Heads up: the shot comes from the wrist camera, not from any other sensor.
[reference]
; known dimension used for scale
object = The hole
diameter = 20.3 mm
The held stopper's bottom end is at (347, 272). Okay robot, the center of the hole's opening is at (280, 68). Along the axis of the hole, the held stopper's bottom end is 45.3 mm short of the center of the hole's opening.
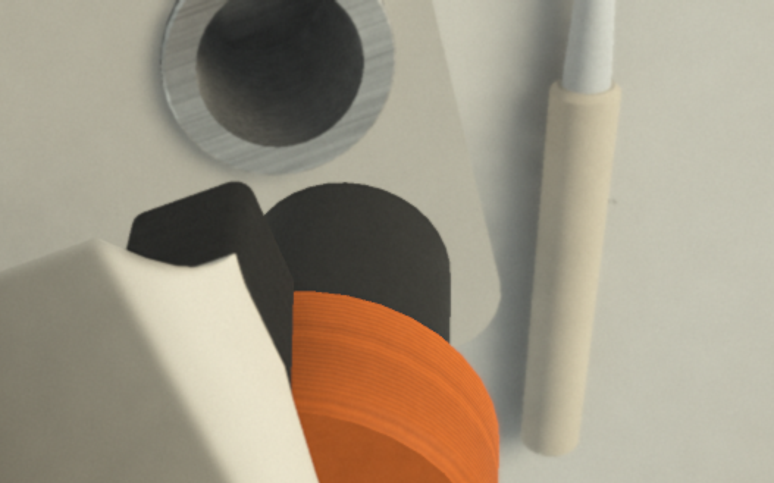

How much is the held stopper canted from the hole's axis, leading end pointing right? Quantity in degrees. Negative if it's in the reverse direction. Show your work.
Leading end at (347, 272)
20 mm back along its center line: (321, 417)
If it were straight, that would be at (387, 402)
The difference has a component of 67.4 px left
At about 12.65 px/mm, that's 67.4 / 12.65 = 5.3 mm
Its rear end leans asin(5.3 / 20) = 15° that way, so its leading end points right
Final answer: 15
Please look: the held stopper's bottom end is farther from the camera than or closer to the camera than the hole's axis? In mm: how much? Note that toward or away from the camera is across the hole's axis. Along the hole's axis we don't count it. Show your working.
Leading end at (347, 272), hole at (280, 68)
Gap along the axis ≈ 45.3 mm
Pushed straight in, it lands at (288, 80)
Its miss has a component of 14.6 px farther from the camera
Scale that way ≈ 8.0 px/mm
Offset = 14.6 / 8.0 = 1.8 mm
Final answer: Farther, 1.8 mm
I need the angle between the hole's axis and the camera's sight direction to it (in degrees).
22 degrees
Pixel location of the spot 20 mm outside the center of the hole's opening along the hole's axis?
(301, 139)
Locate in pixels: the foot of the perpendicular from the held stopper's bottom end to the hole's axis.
(337, 257)
